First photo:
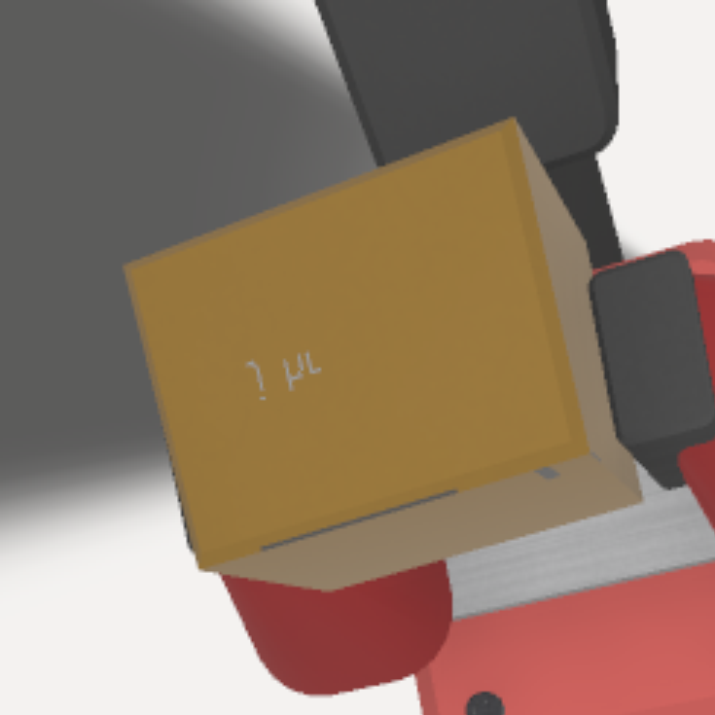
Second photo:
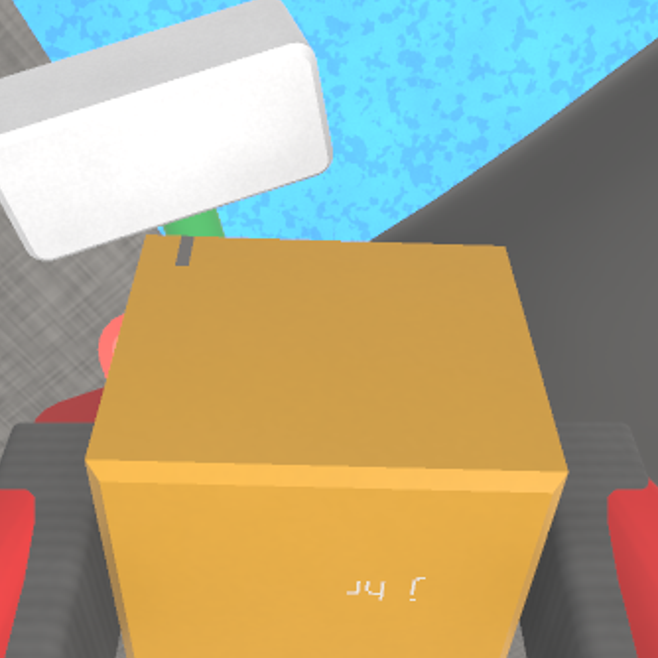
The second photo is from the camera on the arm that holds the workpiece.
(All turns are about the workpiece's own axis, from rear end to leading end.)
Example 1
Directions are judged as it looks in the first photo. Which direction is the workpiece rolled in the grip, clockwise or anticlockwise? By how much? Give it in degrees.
anticlockwise, 2.1°
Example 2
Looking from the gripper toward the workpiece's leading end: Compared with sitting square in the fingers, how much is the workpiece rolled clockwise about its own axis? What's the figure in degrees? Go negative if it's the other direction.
2.1
